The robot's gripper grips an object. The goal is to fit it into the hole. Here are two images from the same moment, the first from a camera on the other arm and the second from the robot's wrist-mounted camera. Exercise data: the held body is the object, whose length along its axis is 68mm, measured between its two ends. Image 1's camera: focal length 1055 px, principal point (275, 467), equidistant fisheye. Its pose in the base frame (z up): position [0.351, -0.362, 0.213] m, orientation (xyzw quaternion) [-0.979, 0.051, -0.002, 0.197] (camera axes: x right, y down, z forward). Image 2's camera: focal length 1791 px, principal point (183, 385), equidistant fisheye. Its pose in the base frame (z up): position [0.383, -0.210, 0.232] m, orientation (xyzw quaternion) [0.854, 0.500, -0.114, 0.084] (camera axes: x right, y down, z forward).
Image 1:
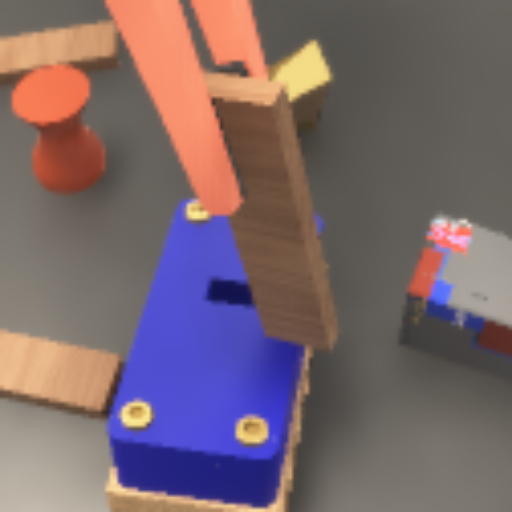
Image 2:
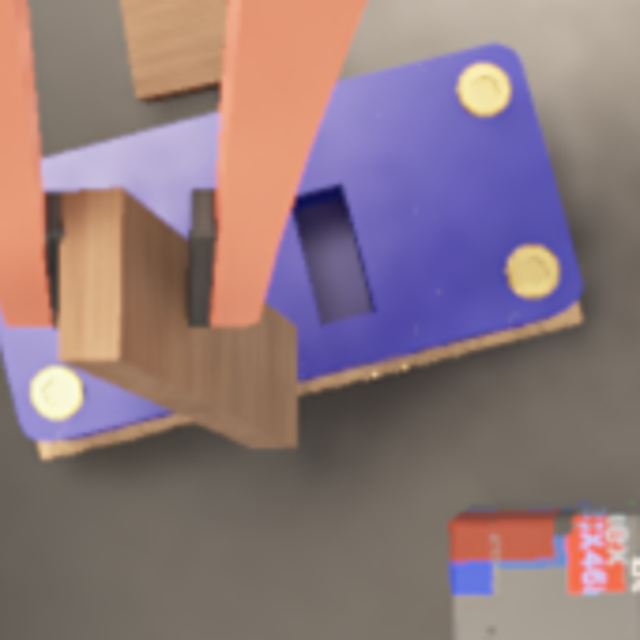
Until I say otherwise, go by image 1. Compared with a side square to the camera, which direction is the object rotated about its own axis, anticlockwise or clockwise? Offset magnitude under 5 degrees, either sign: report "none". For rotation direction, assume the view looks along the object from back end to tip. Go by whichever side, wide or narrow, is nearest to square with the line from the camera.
clockwise

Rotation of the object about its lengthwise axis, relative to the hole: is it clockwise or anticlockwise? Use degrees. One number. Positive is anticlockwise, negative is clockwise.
-13

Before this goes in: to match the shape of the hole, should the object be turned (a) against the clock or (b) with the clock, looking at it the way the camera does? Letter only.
a

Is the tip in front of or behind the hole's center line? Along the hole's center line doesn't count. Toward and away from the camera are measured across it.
in front

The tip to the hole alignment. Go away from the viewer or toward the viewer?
away

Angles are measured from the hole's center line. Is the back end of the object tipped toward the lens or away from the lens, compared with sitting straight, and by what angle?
Toward the lens, 7°

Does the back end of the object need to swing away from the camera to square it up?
Yes

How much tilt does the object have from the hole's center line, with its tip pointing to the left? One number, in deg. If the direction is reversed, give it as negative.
-10

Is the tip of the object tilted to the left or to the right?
The tip is tilted to the right.

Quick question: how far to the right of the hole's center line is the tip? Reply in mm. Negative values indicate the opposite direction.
12.2

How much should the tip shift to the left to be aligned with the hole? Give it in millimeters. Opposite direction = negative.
12.2
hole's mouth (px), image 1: (244, 293)
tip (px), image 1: (302, 333)
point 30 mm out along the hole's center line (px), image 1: (242, 187)
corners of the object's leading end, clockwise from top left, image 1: (274, 315), (339, 331), (330, 352), (265, 336)
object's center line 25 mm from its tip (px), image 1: (282, 258)
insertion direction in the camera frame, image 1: [-0.01, 0.56, 0.83]
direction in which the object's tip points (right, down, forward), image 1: [0.17, 0.45, 0.88]
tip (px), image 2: (275, 387)
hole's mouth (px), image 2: (331, 254)
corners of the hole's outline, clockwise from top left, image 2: (287, 197), (342, 183), (376, 311), (320, 325)
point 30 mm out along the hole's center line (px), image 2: (328, 227)
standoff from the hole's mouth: 1.5 mm
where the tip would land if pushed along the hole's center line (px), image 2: (276, 387)
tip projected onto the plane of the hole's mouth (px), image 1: (301, 338)

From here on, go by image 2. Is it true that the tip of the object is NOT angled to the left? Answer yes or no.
yes

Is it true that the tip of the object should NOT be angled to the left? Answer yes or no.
no
